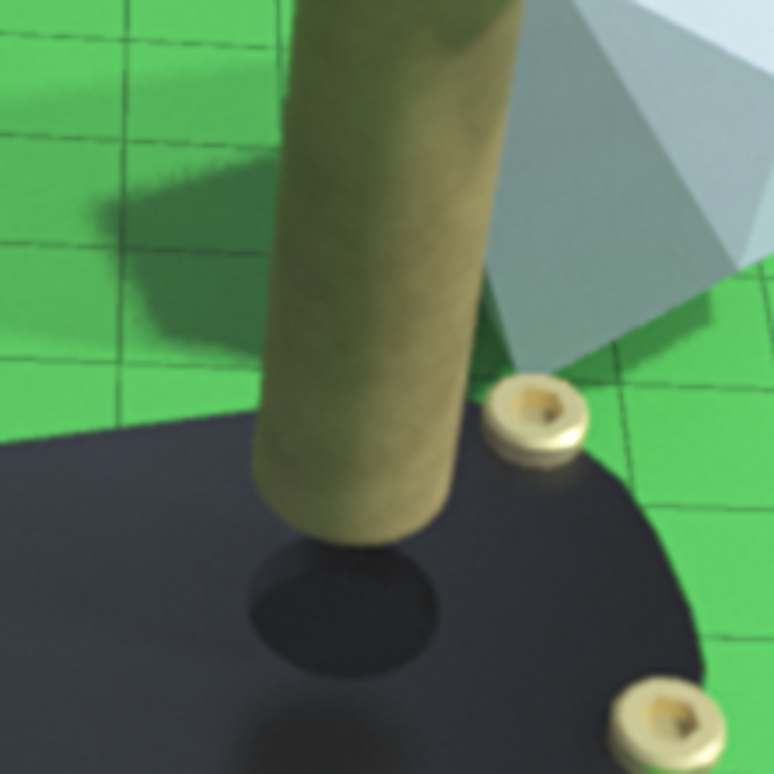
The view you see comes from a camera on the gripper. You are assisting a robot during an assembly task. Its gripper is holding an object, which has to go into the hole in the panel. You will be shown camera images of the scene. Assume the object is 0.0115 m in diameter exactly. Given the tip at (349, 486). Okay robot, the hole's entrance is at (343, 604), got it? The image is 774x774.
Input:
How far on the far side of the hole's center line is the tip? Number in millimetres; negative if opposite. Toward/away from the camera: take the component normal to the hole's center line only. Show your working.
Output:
Tip at (349, 486), hole at (343, 604)
Gap along the axis ≈ 11.7 mm
Pushed straight in, it lands at (333, 617)
Its miss has a component of 14.0 px closer to the camera
Scale that way ≈ 12.18 px/mm
Offset = 14.0 / 12.18 = 1.1 mm
=> -1.1
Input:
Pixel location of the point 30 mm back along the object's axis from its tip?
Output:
(398, 84)
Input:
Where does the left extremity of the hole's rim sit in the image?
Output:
(247, 592)
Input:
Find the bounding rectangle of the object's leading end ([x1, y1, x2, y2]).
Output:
[275, 433, 422, 541]
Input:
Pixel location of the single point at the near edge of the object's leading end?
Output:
(342, 541)
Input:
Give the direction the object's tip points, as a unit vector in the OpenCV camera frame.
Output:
[-0.11, 0.64, 0.76]
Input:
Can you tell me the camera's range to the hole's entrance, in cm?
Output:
19.0 cm
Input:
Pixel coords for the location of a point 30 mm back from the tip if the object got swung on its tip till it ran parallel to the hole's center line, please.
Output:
(398, 84)
